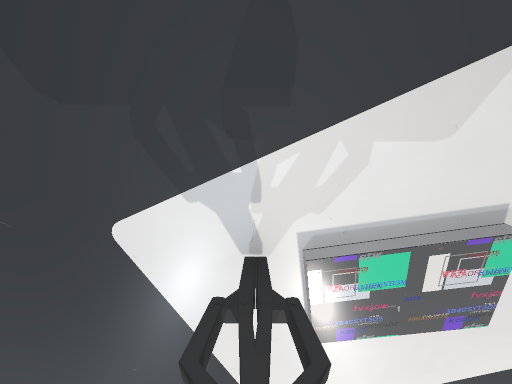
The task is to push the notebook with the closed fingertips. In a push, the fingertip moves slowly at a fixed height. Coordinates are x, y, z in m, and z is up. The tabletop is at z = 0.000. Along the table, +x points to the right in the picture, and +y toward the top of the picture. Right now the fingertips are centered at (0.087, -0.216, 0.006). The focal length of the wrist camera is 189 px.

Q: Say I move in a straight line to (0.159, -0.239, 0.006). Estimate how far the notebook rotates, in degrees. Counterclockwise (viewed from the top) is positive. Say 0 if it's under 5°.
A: 0
